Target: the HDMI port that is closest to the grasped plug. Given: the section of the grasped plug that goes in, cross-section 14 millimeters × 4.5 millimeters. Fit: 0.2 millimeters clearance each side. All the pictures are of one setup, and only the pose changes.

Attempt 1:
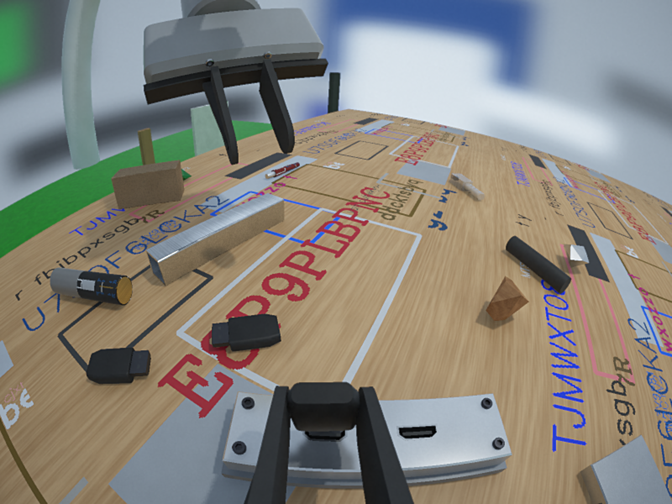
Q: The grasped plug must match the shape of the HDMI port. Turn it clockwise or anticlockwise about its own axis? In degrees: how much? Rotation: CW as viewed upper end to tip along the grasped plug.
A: 3° clockwise
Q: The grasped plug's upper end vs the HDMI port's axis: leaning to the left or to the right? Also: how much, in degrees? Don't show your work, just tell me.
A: 2° left
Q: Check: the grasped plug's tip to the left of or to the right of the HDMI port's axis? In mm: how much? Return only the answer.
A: 0.0 mm
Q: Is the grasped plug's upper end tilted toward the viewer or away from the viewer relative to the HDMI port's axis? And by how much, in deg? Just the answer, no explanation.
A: 10° toward
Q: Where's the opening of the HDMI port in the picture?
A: [325, 433]
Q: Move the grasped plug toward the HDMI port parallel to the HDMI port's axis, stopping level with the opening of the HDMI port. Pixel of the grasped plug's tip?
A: [325, 433]
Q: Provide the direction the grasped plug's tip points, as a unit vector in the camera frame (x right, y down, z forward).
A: [0.00, 0.73, 0.68]

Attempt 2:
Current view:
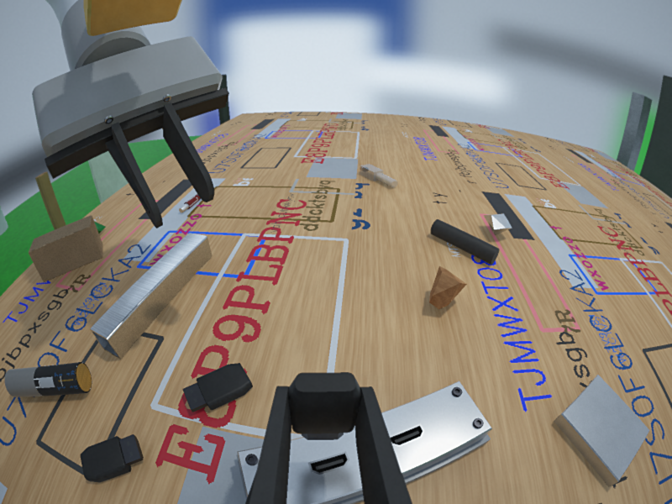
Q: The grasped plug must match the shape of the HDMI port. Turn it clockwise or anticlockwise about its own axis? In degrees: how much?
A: 16° anticlockwise
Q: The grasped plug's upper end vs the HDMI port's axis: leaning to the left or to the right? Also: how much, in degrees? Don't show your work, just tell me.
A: 3° right
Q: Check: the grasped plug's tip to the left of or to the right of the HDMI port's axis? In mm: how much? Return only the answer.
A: 2.1 mm left
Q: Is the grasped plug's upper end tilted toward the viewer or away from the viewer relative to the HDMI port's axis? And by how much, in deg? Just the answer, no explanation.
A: 1° away
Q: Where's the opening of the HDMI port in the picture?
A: [329, 463]
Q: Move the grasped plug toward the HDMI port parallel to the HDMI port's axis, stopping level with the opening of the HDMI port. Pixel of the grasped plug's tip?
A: [323, 455]
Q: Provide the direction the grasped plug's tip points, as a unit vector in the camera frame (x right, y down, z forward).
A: [-0.06, 0.83, 0.56]

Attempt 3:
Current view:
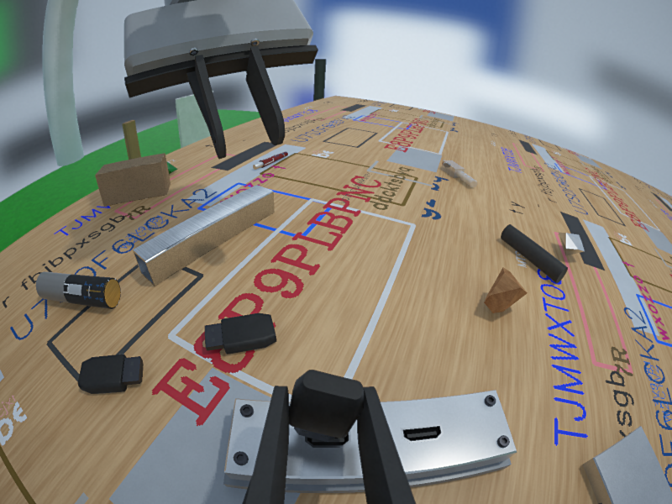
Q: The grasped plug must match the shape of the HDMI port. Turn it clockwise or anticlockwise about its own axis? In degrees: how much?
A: 12° anticlockwise
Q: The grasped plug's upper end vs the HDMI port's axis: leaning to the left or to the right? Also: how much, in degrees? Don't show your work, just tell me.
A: 8° right
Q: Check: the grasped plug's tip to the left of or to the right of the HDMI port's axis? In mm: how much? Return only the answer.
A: 4.9 mm left
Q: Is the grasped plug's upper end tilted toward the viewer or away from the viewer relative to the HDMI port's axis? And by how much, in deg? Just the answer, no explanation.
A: 1° away
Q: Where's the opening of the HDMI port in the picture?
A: [328, 439]
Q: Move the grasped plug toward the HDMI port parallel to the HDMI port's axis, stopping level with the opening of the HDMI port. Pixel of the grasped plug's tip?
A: [314, 436]
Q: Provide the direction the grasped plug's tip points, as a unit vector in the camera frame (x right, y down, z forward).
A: [-0.19, 0.80, 0.57]

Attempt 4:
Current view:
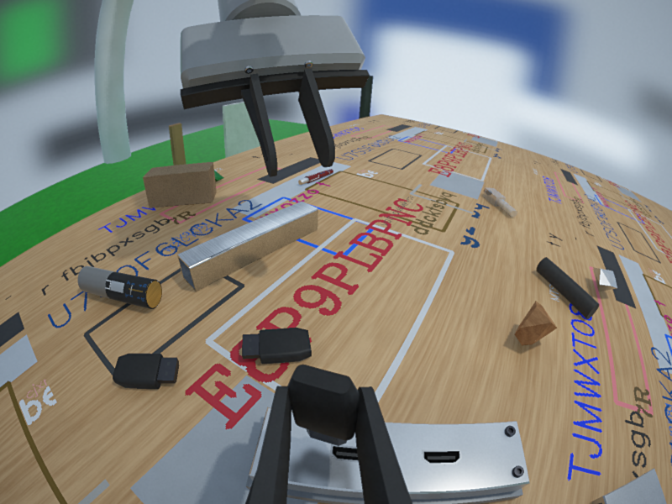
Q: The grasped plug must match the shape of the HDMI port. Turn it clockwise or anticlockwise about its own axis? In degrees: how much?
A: 13° anticlockwise
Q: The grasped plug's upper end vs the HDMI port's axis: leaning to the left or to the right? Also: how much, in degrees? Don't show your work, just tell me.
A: 5° left
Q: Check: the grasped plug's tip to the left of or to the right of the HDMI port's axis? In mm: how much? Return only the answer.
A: 9.8 mm left
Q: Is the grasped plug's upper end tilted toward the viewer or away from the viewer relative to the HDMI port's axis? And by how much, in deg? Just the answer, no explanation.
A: 2° away
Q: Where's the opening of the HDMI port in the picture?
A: [352, 454]
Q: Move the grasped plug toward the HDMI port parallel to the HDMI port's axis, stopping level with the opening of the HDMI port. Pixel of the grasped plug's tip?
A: [325, 448]
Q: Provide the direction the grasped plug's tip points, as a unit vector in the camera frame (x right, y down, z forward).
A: [0.02, 0.86, 0.51]

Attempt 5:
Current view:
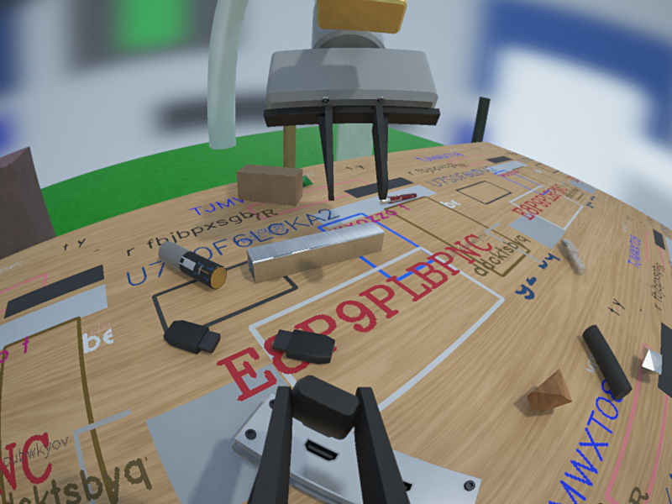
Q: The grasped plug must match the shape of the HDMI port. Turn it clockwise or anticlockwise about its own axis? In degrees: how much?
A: 3° clockwise
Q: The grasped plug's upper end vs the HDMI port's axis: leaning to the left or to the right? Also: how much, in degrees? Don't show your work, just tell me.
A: 4° right
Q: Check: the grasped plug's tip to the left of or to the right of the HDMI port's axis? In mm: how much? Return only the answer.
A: 1.0 mm left
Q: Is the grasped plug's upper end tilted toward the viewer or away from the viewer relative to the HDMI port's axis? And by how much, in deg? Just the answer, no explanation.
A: 11° toward
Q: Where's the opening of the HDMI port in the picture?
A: [320, 451]
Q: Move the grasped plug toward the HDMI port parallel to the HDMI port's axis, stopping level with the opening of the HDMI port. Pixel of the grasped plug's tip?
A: [317, 454]
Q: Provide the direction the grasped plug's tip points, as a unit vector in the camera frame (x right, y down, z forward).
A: [-0.12, 0.70, 0.70]

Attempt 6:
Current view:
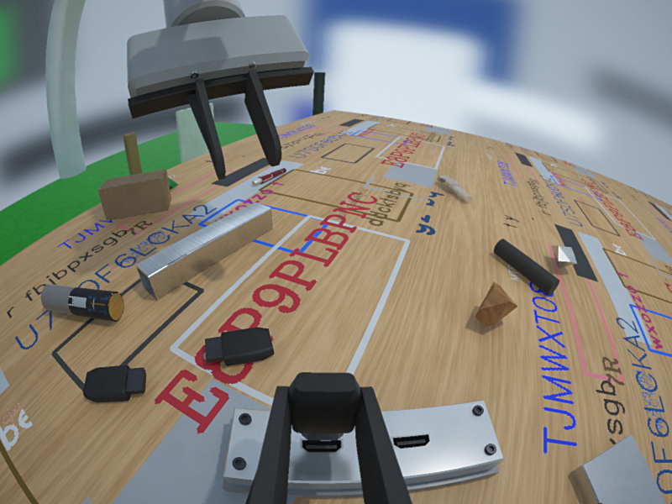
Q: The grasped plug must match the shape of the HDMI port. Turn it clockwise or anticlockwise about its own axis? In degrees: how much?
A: 0°
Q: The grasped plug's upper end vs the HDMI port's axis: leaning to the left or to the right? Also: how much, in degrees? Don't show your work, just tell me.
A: 0°
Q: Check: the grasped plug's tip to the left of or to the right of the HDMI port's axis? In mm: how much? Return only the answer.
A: 0.0 mm
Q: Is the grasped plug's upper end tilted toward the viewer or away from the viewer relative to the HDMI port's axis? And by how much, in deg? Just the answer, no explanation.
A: 0°
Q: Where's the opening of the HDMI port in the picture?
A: [321, 446]
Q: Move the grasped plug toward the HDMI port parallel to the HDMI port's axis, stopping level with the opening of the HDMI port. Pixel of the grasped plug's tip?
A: [321, 446]
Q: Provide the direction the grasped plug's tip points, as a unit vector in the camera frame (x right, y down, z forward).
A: [-0.06, 0.83, 0.56]

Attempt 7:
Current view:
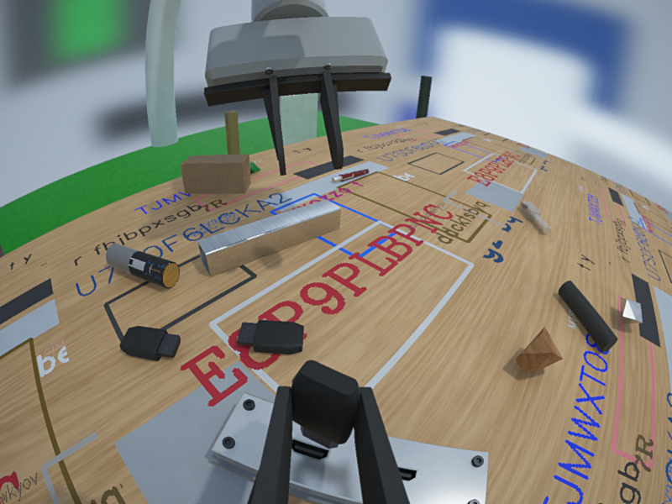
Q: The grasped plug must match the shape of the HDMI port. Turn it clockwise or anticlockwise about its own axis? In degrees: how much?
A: 11° anticlockwise
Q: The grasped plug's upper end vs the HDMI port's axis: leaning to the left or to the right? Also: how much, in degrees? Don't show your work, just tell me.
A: 4° right
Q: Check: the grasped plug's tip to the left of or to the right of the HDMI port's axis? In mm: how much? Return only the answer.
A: 3.7 mm right
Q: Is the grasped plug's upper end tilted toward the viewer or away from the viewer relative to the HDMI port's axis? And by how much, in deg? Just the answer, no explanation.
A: 6° away
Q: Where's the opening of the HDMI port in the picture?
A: [308, 450]
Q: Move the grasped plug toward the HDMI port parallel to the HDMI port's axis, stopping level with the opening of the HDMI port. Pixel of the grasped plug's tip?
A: [318, 452]
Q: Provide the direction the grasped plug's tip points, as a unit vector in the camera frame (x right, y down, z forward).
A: [-0.11, 0.87, 0.48]

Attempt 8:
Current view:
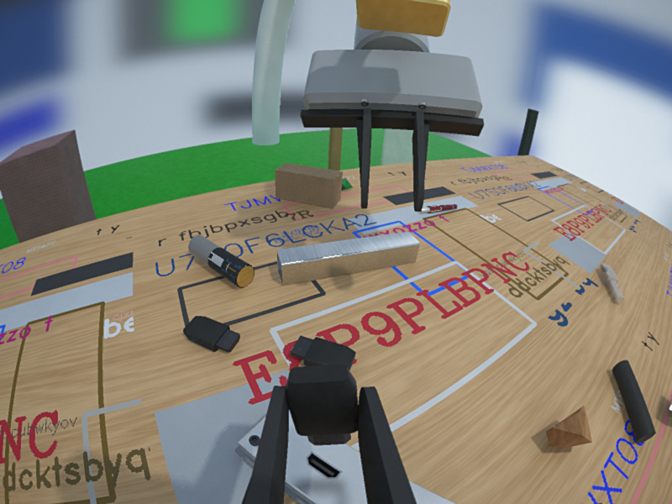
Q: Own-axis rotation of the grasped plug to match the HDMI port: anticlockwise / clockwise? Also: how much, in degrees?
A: 38° clockwise
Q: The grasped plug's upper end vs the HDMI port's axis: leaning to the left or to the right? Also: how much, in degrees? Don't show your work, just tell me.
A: 8° left
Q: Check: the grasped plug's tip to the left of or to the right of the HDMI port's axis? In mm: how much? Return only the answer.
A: 1.8 mm right
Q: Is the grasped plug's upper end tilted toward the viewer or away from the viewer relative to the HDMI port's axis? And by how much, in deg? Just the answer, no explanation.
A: 7° away
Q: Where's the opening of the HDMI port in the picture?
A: [322, 466]
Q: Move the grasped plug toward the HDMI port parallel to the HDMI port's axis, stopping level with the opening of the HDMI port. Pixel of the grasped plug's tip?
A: [326, 466]
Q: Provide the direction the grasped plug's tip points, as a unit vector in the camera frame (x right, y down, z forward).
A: [0.07, 0.89, 0.44]
